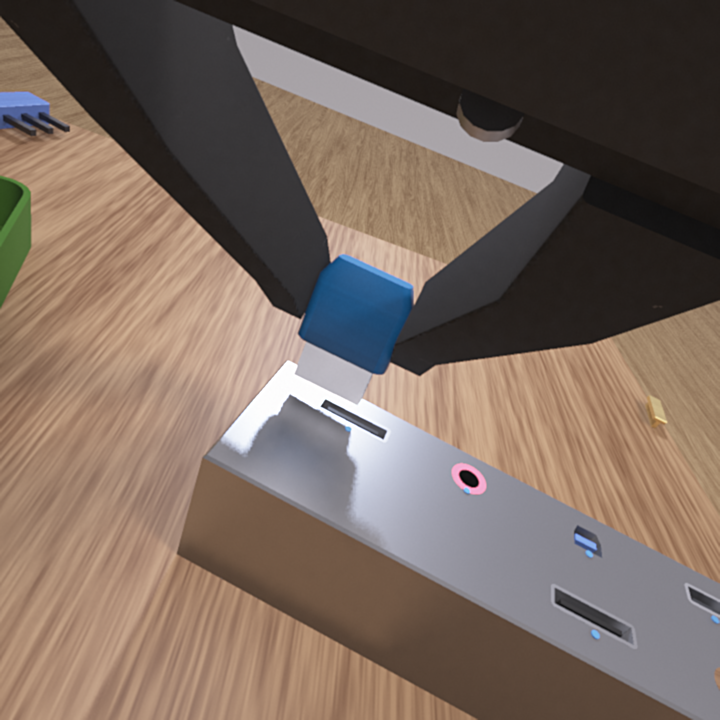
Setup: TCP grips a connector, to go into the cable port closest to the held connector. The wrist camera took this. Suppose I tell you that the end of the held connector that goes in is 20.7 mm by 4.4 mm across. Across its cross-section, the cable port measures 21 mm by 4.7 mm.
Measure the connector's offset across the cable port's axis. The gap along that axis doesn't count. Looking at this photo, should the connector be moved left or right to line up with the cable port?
It should be moved right.
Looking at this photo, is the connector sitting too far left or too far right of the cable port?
It's sitting too far left.
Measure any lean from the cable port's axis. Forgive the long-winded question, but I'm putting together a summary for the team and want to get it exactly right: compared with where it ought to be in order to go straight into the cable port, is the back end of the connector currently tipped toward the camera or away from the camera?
Away
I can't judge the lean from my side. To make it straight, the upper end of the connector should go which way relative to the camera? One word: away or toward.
toward
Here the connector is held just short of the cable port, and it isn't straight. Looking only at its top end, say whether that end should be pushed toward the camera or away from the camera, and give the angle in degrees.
Toward the camera, 14°
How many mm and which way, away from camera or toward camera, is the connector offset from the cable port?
2 mm away from the camera.
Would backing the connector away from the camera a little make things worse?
Yes
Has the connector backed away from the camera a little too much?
Yes
